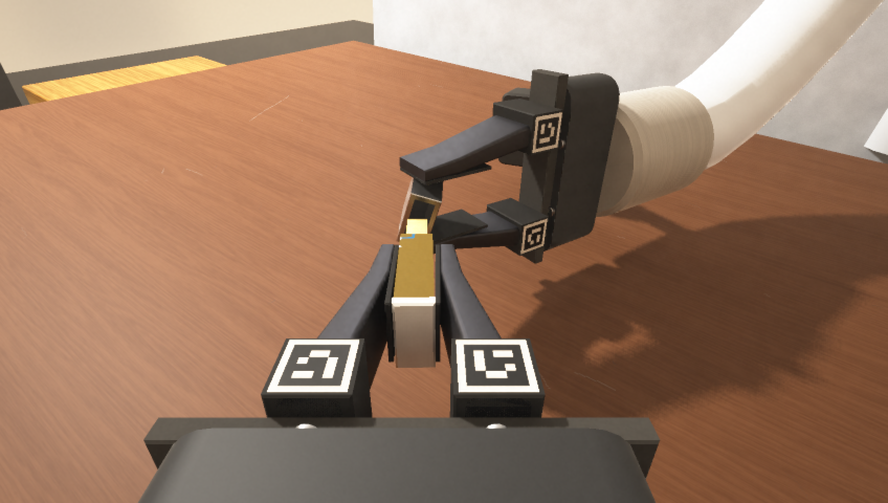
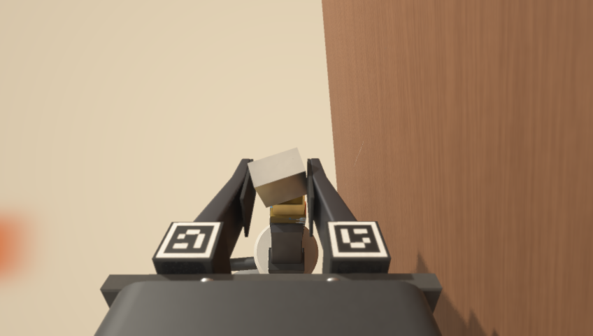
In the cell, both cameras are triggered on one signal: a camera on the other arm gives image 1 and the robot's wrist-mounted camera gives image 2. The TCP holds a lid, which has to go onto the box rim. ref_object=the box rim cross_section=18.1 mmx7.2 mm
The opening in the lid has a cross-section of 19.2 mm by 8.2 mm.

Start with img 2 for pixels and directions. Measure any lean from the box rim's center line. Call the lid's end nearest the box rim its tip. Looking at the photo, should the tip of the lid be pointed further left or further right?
It should be pointed further left.
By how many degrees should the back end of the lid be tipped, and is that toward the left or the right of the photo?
7°, toward the right.
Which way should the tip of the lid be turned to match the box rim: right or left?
Left
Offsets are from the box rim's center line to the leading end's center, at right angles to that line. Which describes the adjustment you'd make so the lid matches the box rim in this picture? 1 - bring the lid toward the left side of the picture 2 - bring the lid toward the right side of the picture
2
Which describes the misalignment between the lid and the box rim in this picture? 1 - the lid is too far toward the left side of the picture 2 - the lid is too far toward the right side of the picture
1
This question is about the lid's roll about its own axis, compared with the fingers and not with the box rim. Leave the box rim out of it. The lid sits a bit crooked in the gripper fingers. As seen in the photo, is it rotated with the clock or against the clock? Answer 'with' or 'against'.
against
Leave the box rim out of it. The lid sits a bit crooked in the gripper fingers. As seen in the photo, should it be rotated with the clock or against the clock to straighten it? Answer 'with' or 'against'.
with
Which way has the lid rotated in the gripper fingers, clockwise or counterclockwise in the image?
Counterclockwise
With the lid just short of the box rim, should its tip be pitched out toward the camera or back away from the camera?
Out toward the camera
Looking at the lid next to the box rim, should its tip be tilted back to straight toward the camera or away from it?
Its tip should be tilted back toward the camera.
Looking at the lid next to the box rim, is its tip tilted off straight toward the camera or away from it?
Its tip is tilted off away from the camera.
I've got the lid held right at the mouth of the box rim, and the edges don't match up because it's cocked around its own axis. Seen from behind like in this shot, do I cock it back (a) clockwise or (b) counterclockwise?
a
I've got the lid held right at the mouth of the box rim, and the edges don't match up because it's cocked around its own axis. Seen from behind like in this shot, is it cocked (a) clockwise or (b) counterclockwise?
b
